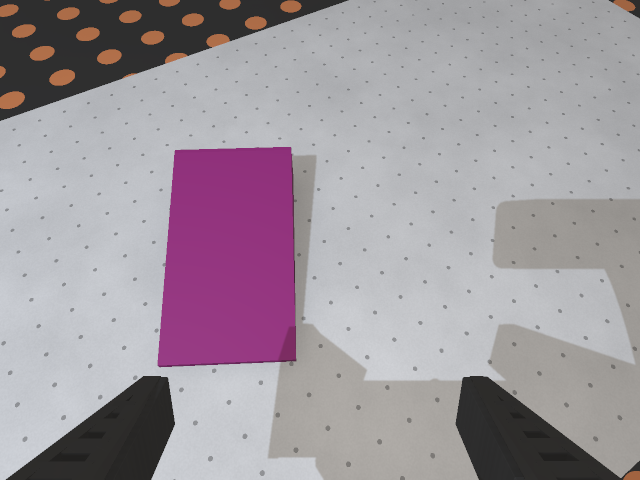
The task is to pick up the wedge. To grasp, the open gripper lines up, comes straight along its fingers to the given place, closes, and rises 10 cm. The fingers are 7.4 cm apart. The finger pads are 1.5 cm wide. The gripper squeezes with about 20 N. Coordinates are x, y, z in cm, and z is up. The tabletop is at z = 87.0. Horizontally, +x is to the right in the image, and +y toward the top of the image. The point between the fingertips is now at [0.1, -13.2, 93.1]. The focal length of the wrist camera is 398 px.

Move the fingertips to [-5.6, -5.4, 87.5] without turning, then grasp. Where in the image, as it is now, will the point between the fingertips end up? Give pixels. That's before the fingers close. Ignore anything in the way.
[196, 242]

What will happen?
A finger hits the wedge on the way in.

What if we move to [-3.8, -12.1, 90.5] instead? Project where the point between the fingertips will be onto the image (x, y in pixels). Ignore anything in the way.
[196, 377]
